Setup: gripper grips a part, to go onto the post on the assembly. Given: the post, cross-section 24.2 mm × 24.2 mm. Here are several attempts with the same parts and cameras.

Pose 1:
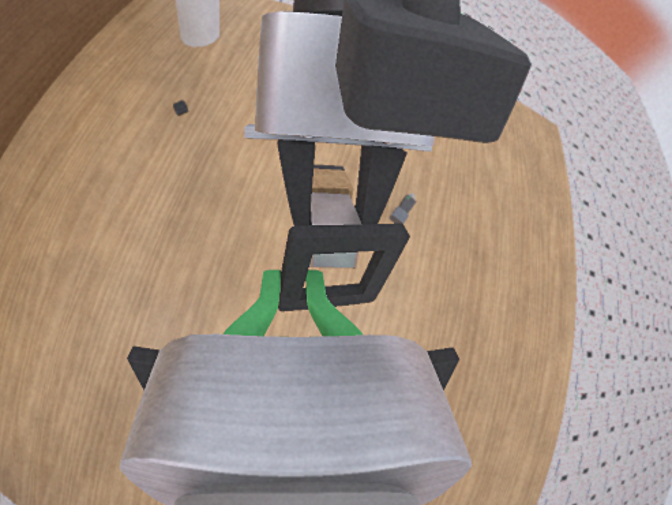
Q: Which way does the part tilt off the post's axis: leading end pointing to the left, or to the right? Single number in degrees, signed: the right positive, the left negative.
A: -6
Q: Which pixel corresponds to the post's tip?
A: (335, 249)

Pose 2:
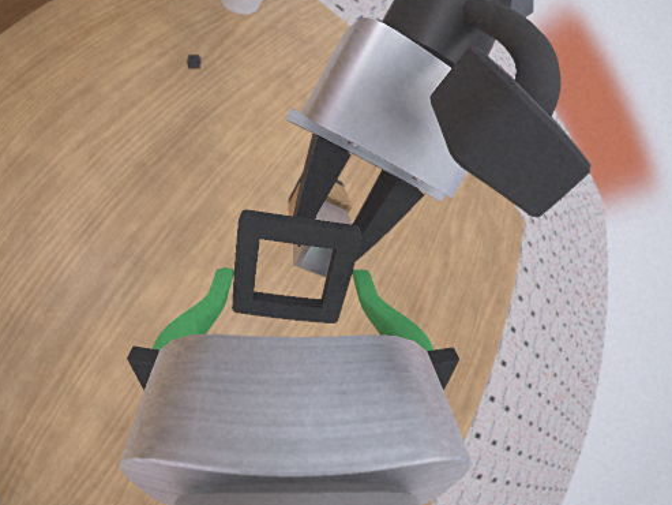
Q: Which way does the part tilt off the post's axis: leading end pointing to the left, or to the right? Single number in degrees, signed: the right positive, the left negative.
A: 0
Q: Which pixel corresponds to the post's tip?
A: (326, 258)

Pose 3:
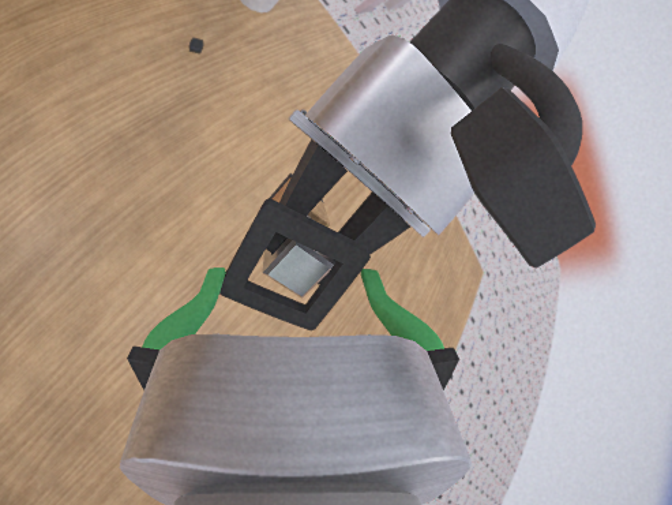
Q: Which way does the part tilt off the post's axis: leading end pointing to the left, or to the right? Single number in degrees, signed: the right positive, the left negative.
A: 1
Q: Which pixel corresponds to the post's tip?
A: (298, 272)

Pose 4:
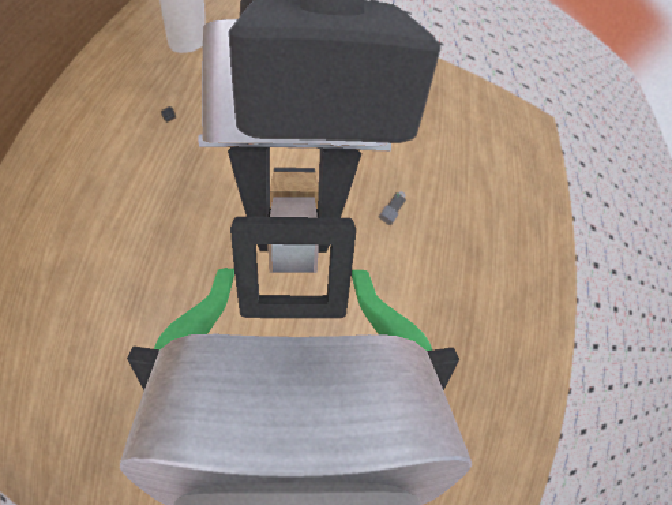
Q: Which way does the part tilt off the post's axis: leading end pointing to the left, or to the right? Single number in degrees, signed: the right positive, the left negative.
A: 0
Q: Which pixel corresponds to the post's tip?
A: (293, 255)
